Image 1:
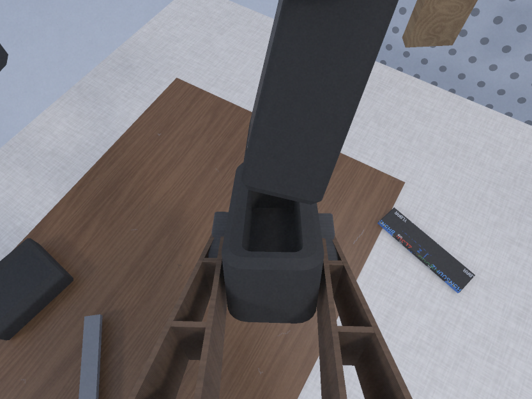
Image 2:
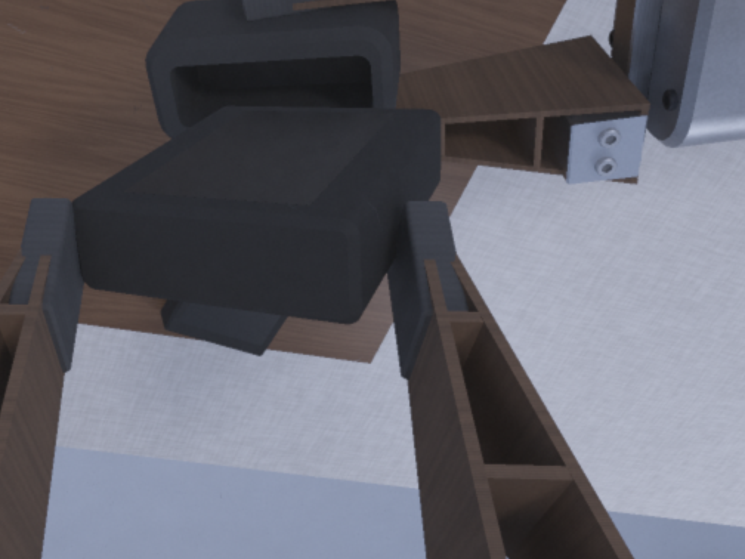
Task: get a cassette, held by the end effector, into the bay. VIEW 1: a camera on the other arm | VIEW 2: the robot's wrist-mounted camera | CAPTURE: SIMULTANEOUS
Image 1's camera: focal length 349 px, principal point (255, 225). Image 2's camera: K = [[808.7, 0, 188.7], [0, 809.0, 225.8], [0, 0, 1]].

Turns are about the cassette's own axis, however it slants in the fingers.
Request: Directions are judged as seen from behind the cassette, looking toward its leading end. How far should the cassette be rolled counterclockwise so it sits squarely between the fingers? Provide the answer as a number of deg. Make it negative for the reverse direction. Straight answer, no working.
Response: -6
